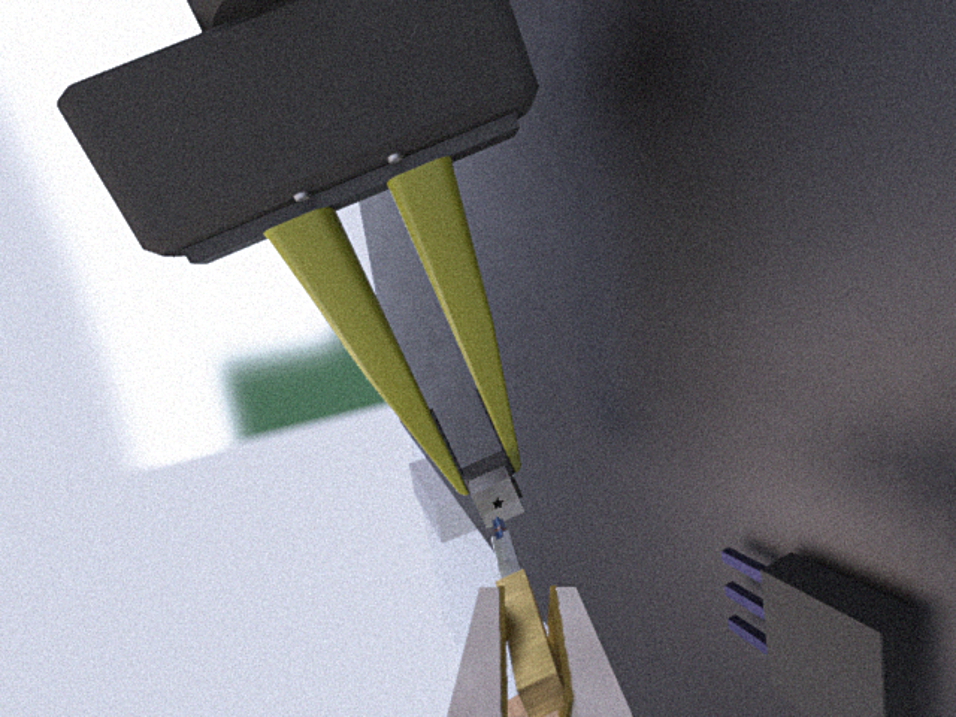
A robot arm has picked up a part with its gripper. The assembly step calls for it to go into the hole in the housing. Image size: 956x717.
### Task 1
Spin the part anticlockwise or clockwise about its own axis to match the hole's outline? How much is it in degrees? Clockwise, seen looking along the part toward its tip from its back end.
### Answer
Unclear from this view: somewhere between 5° clockwise and 31° anticlockwise. I'd look again from closer, or from another side.

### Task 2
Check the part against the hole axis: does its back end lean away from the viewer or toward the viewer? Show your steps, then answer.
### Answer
Tip at (497, 521)
50 mm back along its center line: (522, 616)
If it were straight, that would be at (524, 629)
The difference has a component of 13.4 px toward the viewer
At about 3.34 px/mm, that's 13.4 / 3.34 = 4.0 mm
Its back end leans asin(4.0 / 50) = 5° that way, so its tip points away from the viewer
Answer: Toward

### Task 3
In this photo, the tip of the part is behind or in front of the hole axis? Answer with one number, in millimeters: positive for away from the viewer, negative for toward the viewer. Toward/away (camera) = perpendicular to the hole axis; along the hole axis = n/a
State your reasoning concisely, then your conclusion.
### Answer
Tip at (497, 521), hole at (498, 503)
Gap along the axis ≈ 10.5 mm
Pushed straight in, it lands at (493, 506)
Its miss has a component of 1.5 px away from the viewer
Scale that way ≈ 2.31 px/mm
Offset = 1.5 / 2.31 = 0.6 mm
Answer: 0.6

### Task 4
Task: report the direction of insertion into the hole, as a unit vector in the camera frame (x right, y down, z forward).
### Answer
[-0.13, -0.19, 0.97]

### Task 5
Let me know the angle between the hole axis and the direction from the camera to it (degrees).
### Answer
30

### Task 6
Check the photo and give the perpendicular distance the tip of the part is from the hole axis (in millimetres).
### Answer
2.1
